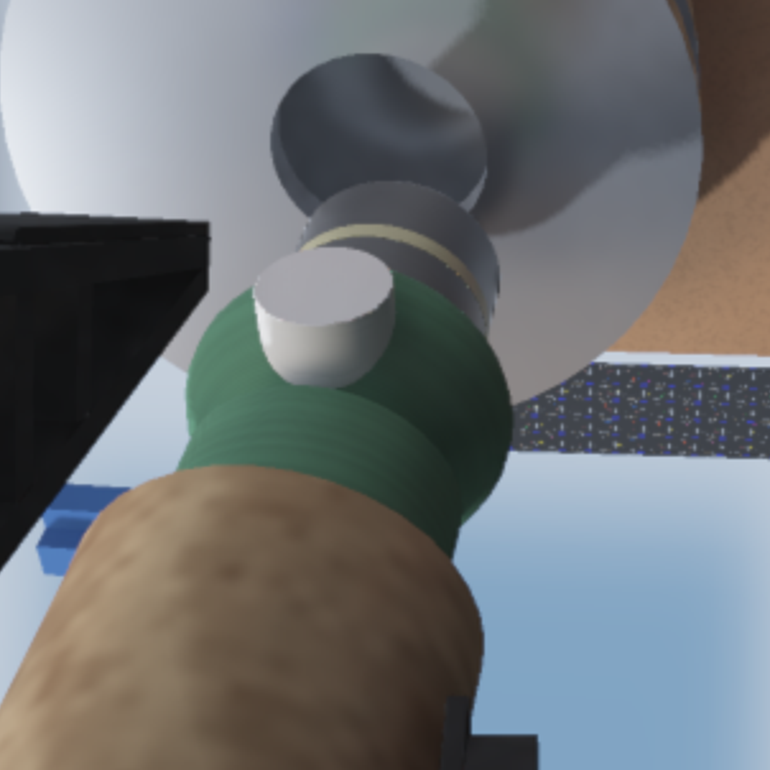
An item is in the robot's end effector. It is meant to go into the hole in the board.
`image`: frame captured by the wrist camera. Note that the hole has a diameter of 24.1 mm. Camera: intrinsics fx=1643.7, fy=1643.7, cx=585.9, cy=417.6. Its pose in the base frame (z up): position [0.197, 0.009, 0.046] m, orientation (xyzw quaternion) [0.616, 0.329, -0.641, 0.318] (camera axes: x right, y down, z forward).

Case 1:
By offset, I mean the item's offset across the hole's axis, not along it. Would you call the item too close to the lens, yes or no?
No

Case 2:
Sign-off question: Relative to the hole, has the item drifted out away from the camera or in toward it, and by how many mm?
Out away from the camera, 6.1 mm

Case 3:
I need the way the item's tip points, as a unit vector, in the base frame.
[-0.96, -0.26, -0.07]

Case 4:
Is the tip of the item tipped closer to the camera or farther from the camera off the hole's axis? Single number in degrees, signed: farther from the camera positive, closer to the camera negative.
-3

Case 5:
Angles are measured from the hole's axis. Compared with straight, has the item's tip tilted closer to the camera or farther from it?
Closer to the camera.

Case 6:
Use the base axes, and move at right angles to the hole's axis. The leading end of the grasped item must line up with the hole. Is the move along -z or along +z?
+z

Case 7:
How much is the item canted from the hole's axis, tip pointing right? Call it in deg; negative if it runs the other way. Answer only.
3

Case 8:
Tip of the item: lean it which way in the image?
Left

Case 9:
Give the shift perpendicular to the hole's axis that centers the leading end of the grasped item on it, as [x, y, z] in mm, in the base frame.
[-2.2, 7.0, 3.5]

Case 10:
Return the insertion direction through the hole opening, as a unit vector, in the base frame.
[-0.95, -0.30, 0.00]
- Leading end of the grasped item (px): [401, 264]
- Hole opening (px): [378, 154]
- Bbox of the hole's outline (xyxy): [270, 54, 486, 247]
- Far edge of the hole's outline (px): [356, 243]
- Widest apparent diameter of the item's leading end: 194 px
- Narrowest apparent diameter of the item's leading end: 155 px
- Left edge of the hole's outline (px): [272, 124]
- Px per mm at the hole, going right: 9.2
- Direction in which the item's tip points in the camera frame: [0.10, -0.63, 0.77]
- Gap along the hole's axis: 1.09 cm
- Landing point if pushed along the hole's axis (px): [413, 213]
